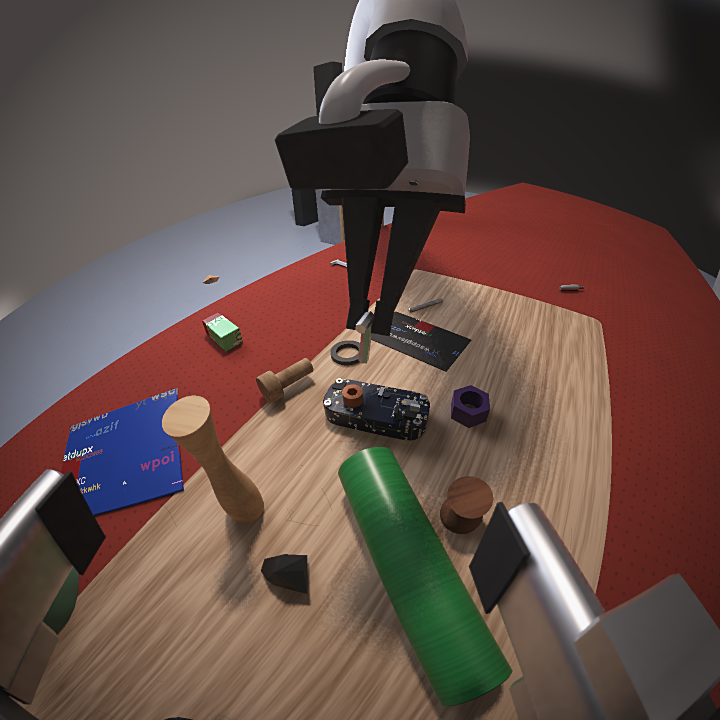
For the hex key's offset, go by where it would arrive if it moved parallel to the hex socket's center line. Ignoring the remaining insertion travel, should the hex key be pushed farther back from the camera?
Yes.

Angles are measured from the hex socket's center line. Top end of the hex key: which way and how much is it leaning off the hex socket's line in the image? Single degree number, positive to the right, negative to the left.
7°

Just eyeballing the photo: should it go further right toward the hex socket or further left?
It should go further left.

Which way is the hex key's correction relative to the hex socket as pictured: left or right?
Left

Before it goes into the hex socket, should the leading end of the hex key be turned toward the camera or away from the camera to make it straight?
toward
